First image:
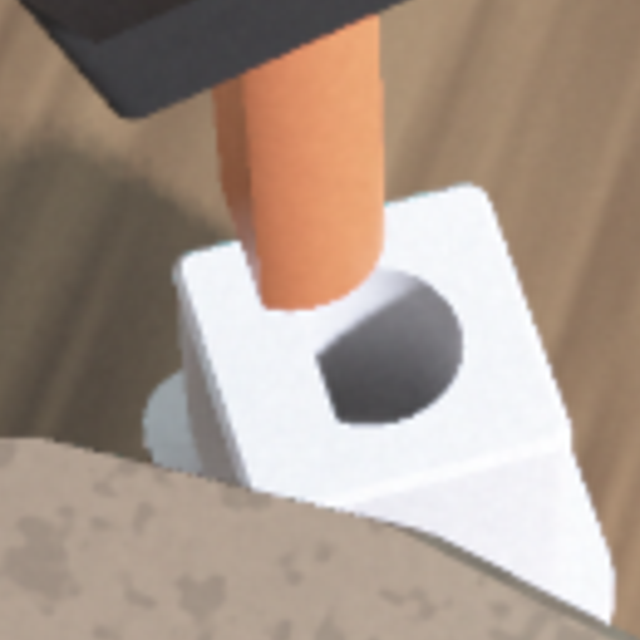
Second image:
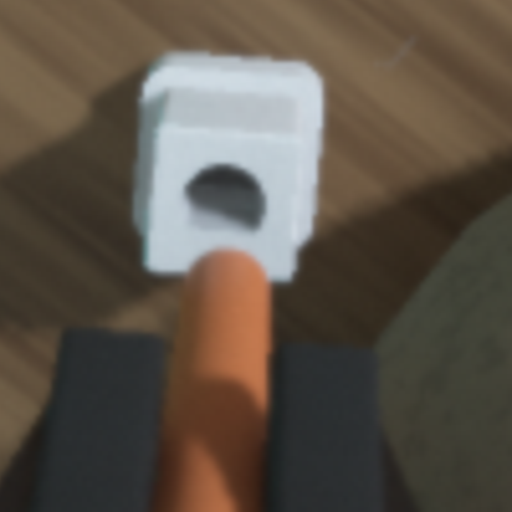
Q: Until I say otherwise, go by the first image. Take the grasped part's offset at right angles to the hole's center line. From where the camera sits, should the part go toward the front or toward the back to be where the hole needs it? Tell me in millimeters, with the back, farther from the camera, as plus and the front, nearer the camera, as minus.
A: +1.6 mm
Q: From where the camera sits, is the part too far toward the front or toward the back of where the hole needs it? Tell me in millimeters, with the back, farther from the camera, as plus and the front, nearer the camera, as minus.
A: -1.6 mm
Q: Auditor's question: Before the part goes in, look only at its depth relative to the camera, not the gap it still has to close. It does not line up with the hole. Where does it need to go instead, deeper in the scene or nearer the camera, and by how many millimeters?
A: Deeper in the scene, 1.6 mm
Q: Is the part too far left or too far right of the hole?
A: left
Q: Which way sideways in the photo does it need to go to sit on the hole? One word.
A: right
